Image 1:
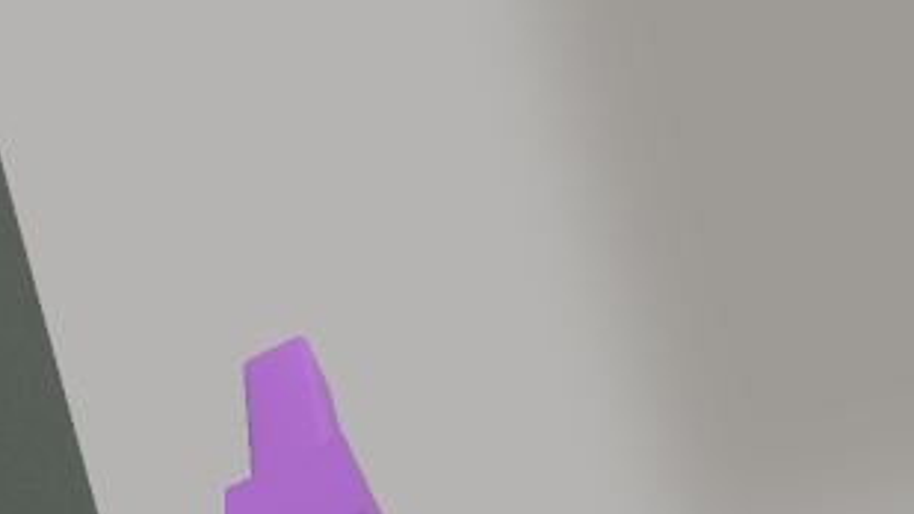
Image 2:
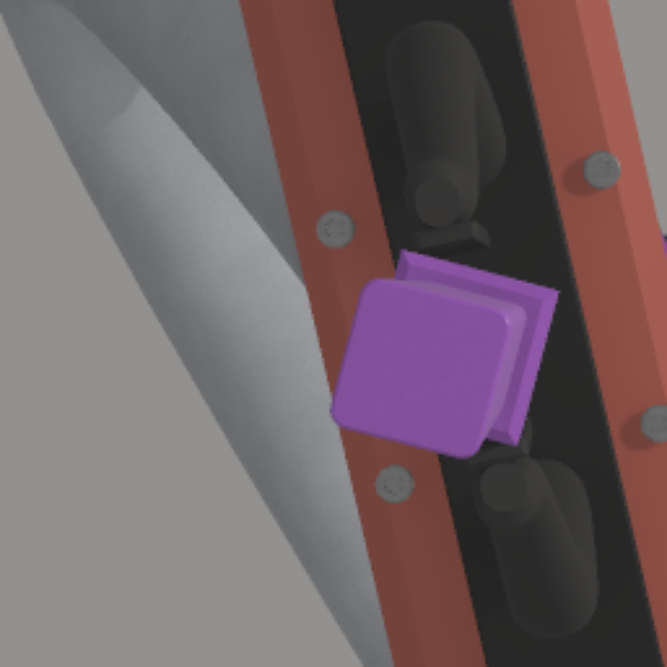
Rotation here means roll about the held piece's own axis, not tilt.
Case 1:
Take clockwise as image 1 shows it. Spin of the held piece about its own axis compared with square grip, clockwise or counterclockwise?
counterclockwise
